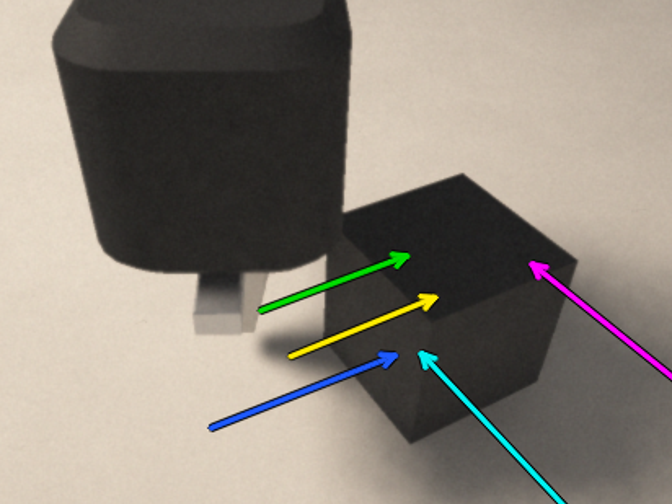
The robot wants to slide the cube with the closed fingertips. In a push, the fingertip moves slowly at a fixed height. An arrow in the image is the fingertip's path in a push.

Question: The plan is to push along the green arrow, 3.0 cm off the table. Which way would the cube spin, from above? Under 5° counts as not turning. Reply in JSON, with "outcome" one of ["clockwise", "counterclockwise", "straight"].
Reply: {"outcome": "clockwise"}
